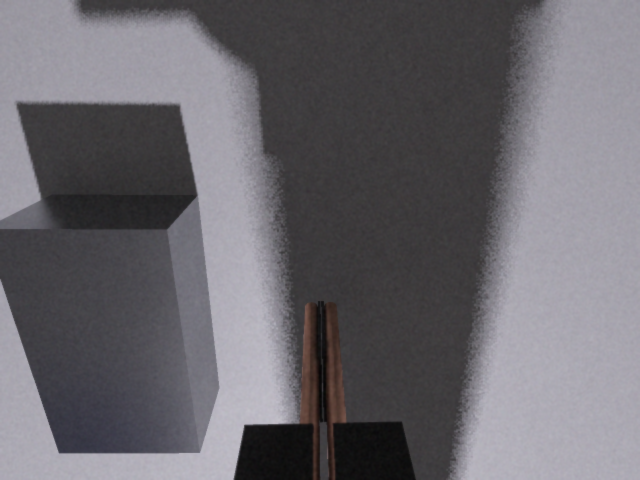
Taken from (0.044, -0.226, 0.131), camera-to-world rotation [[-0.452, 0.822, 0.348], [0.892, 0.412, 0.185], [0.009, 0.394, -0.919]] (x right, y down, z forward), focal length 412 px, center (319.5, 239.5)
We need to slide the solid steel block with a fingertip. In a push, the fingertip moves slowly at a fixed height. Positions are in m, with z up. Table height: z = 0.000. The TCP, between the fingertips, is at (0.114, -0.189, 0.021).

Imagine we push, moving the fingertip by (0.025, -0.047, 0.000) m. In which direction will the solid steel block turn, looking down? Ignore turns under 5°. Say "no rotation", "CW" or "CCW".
no rotation
